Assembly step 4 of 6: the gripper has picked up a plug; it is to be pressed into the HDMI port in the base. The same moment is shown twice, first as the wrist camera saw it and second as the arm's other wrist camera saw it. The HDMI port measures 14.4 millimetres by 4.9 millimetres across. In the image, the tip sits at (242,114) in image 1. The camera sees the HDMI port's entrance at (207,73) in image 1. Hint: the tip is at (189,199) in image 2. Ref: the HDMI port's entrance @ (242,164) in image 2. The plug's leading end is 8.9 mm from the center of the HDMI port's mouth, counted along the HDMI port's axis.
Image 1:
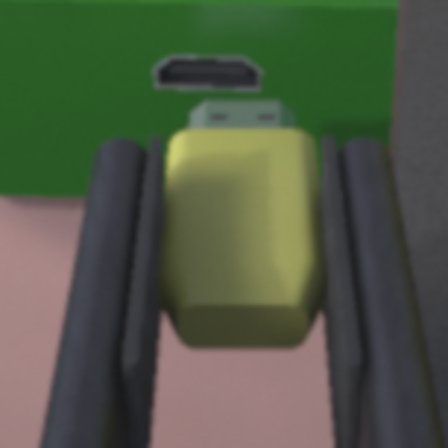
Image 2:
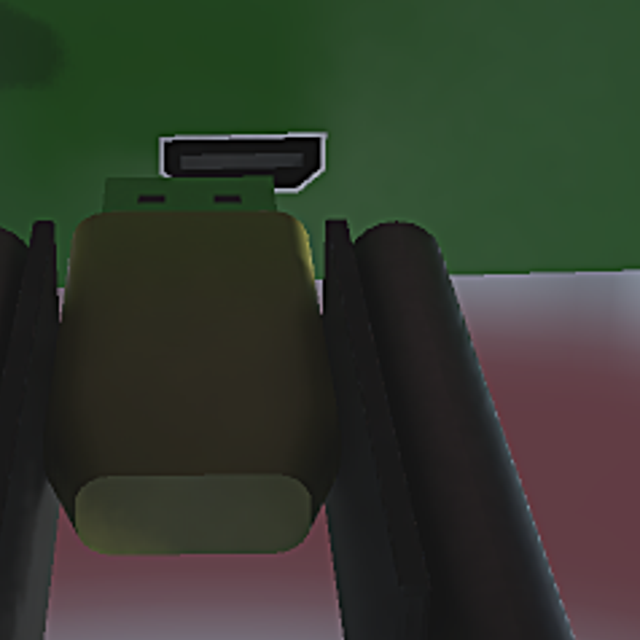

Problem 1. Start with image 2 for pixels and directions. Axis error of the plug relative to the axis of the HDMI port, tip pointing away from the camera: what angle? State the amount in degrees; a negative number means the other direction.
-6

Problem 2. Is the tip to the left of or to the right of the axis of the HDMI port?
left

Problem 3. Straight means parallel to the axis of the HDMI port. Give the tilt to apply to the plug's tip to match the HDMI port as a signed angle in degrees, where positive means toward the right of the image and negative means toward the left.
-4°

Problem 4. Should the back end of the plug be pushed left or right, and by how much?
Right, 4°

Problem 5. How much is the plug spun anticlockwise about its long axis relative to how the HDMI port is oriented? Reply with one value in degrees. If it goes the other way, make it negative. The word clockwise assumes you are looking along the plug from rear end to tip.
0

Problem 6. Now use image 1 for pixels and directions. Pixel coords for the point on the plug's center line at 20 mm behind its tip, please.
(242,206)

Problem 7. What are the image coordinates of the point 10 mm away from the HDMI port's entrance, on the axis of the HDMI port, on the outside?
(202,118)

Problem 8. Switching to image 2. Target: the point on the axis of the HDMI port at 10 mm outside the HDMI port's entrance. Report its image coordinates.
(252,202)

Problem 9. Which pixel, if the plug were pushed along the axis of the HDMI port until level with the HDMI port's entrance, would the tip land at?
(184,165)

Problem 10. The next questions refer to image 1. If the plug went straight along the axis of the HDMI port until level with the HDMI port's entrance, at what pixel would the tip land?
(245,74)
